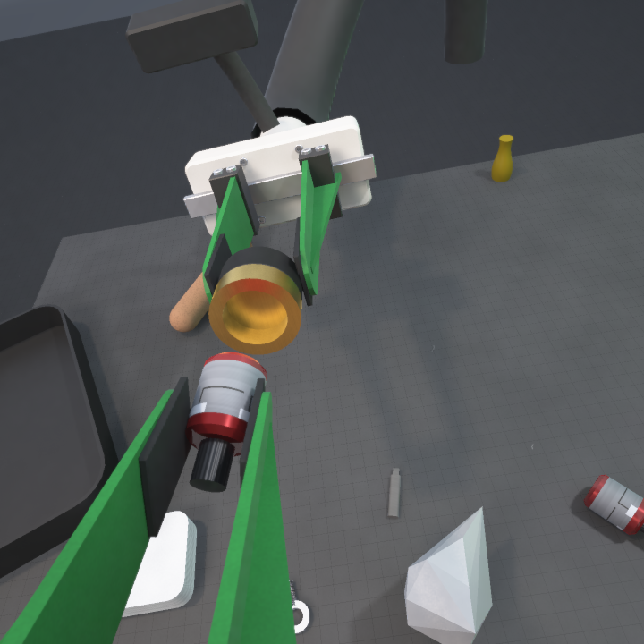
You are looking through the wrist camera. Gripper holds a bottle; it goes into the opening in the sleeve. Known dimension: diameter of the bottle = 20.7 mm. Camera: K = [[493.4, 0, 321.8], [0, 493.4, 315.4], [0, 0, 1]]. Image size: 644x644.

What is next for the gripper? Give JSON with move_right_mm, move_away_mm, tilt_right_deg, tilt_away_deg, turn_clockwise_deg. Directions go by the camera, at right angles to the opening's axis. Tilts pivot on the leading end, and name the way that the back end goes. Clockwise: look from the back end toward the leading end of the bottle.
{"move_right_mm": 2.7, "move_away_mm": -2.0, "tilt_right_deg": 2, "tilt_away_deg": -19, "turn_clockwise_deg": 0}
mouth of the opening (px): [255, 318]
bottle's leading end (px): [237, 366]
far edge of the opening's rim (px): [249, 343]
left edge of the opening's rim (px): [222, 312]
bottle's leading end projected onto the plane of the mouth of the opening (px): [246, 321]
